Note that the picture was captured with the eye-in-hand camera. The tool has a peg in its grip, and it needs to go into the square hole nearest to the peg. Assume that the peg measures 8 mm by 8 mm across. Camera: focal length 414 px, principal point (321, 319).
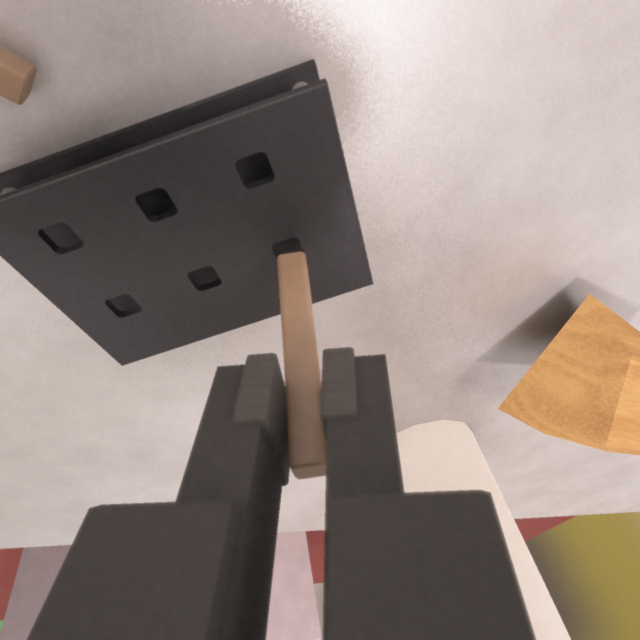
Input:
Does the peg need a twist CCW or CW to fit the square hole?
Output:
It needs an 8° twist CCW.

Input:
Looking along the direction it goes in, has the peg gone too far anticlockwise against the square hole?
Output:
No

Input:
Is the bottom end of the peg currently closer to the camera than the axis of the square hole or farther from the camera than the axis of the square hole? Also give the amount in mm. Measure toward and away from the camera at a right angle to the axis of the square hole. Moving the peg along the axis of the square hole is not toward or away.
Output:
closer, 1.1 mm

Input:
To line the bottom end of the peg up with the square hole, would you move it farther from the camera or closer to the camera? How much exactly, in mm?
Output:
farther, 1.1 mm

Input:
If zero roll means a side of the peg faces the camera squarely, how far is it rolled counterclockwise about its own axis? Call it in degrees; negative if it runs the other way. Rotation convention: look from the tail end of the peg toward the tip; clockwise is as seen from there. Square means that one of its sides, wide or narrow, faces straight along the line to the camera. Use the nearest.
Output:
+5

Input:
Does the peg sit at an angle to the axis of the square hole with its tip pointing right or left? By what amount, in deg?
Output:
right, 5°

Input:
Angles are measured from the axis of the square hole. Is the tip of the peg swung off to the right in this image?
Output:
Yes.
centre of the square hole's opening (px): (288, 250)
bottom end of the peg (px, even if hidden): (292, 262)
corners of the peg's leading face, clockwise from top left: (278, 255), (302, 251), (306, 268), (282, 272)
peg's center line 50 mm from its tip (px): (307, 423)
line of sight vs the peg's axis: 44°
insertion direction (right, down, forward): [-0.19, -0.71, 0.67]
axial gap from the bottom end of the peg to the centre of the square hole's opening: 6.9 mm
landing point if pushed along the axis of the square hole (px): (289, 247)
